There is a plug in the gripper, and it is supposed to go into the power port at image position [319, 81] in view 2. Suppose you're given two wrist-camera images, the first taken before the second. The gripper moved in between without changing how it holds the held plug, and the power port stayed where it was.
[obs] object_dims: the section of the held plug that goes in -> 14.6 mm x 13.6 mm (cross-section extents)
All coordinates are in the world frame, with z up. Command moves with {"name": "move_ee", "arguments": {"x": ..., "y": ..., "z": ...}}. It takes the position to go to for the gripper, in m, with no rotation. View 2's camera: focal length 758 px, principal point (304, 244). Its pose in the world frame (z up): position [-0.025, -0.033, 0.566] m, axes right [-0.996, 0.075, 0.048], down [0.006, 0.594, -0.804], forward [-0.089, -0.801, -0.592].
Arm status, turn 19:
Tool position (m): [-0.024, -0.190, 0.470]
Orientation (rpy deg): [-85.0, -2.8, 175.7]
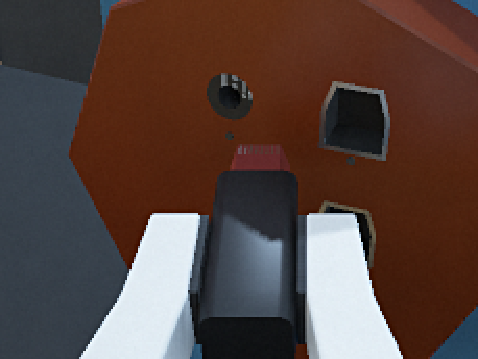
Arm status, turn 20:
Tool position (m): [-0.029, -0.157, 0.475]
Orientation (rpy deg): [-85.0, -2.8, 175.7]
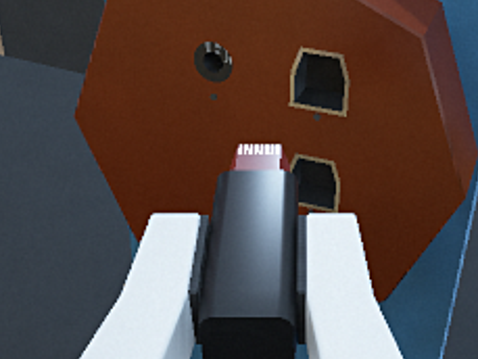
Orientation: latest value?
[-85.0, -2.8, 175.7]
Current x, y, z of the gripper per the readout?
[-0.029, -0.157, 0.475]
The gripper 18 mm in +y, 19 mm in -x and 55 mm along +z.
{"name": "move_ee", "arguments": {"x": -0.048, "y": -0.139, "z": 0.530}}
